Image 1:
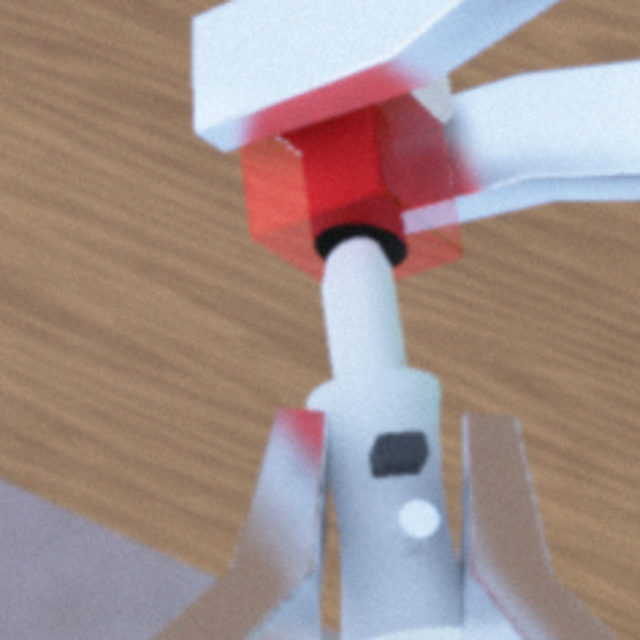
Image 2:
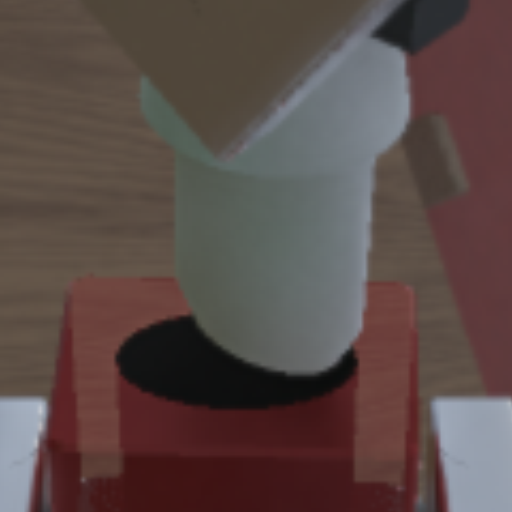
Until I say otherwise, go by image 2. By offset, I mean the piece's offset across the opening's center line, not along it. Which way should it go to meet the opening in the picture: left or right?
Left

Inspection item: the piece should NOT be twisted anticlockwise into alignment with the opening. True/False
False

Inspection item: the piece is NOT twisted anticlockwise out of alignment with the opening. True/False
True

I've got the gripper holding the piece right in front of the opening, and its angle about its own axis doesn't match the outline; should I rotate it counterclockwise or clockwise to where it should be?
Rotate it 37° counterclockwise.

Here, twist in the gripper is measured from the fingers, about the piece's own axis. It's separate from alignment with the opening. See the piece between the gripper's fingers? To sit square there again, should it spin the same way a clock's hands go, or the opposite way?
It should spin the opposite way to a clock's hands, by 9°.

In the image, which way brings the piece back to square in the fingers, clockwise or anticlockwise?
anticlockwise
